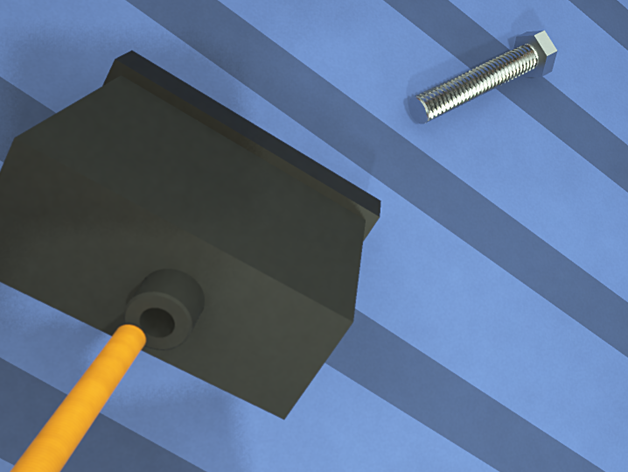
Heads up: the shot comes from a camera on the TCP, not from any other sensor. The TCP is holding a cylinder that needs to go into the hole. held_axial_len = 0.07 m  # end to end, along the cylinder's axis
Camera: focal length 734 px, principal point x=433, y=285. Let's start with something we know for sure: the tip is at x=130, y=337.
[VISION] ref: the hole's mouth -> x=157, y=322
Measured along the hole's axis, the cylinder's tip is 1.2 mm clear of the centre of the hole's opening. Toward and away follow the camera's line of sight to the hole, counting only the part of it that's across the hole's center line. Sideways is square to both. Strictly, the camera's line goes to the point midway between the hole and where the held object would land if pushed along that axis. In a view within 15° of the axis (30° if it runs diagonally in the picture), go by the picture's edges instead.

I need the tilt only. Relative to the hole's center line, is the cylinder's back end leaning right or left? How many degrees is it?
2° left

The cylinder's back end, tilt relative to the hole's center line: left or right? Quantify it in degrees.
2° left

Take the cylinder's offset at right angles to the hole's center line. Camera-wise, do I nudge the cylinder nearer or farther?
nearer

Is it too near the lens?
No

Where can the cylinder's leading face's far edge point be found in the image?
x=124, y=348

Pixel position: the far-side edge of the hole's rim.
x=149, y=335

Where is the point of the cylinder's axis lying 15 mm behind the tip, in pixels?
x=90, y=394

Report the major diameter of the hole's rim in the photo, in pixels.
36

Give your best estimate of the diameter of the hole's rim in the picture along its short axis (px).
29

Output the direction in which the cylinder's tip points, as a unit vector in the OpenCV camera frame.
[0.00, -0.45, 0.89]

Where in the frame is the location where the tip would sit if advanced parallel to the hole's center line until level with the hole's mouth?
x=133, y=333

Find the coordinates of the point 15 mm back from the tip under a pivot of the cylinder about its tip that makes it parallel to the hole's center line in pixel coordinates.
x=94, y=394
